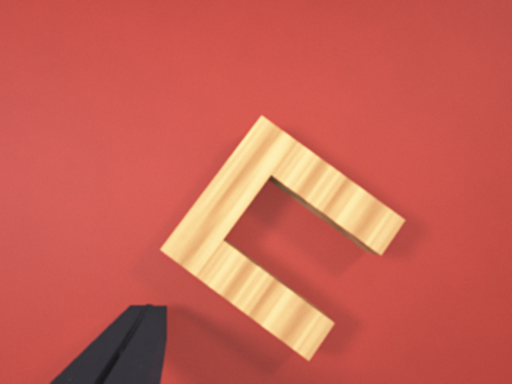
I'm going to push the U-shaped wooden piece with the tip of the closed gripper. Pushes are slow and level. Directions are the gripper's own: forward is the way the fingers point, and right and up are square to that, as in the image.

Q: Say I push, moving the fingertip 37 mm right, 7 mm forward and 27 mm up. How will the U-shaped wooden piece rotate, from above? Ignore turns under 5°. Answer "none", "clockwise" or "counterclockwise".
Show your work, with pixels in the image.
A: The push goes from (149, 319) to (228, 261).
In the image, it goes mostly right.
The center of mass is at (272, 227).
The push's line passes through the center of mass.
Pushing right, through the center of mass, slides it with almost no turn.
Answer: none

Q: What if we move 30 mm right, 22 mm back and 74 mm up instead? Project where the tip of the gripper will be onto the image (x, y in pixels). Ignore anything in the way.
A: (210, 171)
